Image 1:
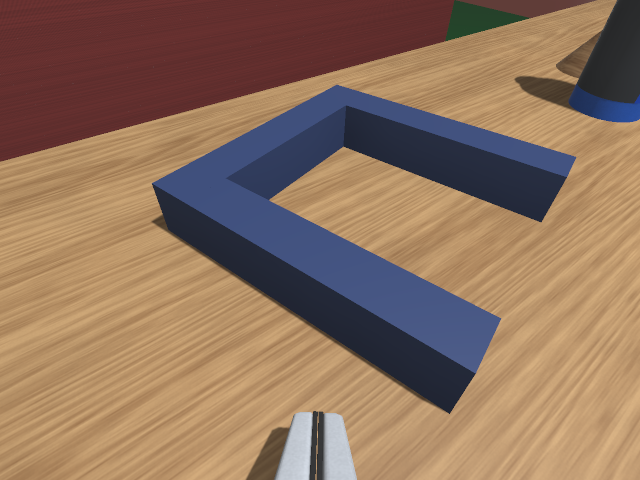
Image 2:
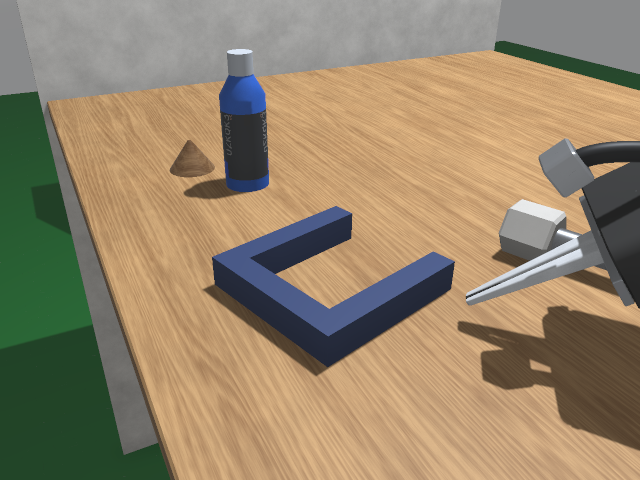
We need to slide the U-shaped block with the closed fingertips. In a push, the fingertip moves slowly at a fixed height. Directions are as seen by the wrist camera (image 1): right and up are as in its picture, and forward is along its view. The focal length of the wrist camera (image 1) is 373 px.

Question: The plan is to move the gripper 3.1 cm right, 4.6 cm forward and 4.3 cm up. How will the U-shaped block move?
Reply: It slides, and turns counterclockwise by about 10° (seen from above).

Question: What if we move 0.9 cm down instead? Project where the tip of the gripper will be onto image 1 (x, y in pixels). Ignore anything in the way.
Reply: (318, 451)

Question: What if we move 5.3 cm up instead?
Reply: (318, 229)

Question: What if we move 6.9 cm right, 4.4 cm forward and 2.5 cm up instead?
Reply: (492, 303)

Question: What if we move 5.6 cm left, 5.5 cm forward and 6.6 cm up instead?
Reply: (186, 200)
